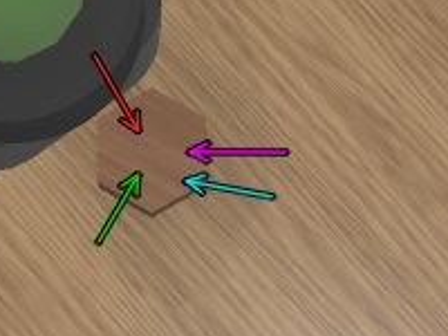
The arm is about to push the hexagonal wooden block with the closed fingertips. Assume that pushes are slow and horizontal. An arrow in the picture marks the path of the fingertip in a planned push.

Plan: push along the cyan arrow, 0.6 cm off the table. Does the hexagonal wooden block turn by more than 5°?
Yes.
